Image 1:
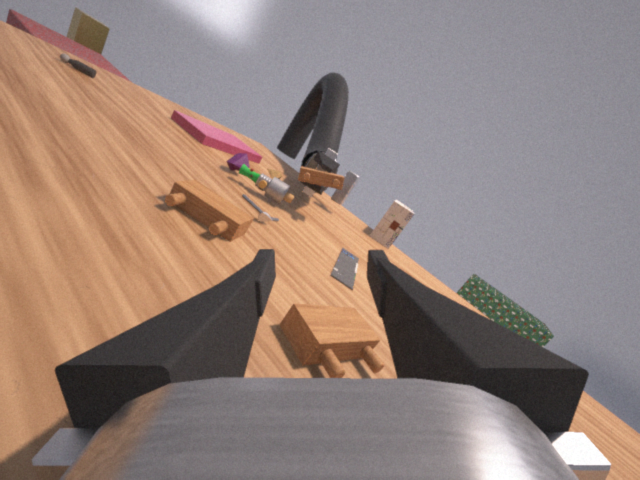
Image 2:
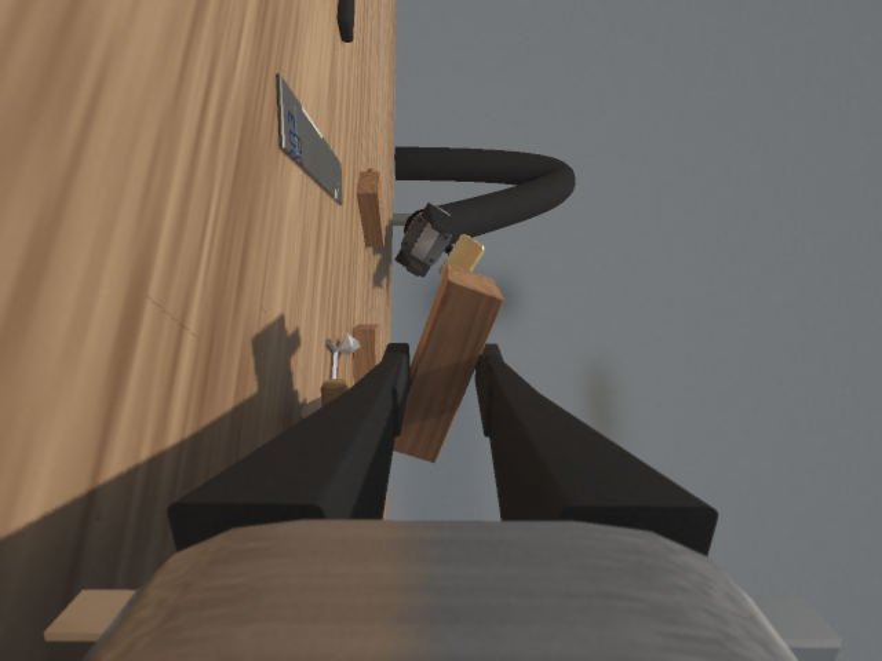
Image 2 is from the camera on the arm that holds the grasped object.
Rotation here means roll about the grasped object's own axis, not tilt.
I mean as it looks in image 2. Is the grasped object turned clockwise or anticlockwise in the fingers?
clockwise

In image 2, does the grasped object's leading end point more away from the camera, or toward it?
away
